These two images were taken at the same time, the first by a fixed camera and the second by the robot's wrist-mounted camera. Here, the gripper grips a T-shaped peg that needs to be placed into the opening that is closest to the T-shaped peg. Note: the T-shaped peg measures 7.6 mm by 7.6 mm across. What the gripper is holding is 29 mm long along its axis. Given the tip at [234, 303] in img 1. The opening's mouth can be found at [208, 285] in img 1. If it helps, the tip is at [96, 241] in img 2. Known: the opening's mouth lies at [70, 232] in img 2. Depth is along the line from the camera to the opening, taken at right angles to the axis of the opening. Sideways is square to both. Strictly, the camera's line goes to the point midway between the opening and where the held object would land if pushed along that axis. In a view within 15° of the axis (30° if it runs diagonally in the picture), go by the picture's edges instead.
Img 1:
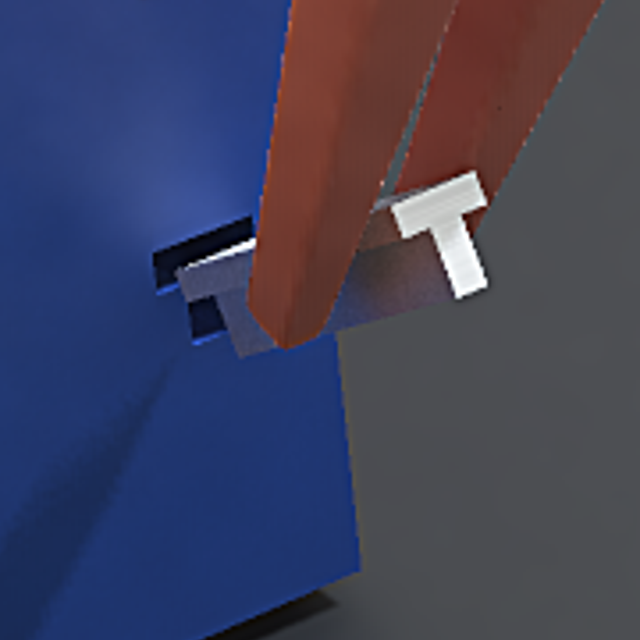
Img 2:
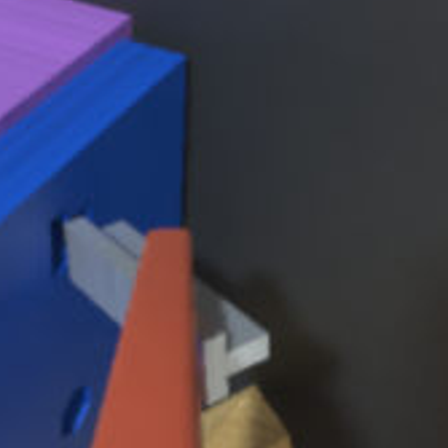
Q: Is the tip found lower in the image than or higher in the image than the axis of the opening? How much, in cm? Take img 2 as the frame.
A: 0.00 cm
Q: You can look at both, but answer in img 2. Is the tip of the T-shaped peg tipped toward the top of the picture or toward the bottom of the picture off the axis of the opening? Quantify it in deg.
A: 13.0 degrees up
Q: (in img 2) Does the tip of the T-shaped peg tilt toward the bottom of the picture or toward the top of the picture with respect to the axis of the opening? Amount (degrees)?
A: 13.0 degrees up
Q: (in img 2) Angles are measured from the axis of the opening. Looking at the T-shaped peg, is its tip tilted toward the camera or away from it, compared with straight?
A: away
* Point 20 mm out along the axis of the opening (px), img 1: [360, 384]
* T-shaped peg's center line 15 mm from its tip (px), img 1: [346, 270]
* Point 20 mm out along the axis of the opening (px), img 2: [221, 285]
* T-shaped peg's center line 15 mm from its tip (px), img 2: [164, 298]
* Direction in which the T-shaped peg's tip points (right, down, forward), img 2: [-0.55, -0.33, 0.77]
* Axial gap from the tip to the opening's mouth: 0.35 cm
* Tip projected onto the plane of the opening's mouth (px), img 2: [71, 232]
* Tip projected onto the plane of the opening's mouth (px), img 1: [209, 286]
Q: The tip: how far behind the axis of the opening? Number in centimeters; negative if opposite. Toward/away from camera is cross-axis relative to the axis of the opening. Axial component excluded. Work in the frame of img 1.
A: +0.01
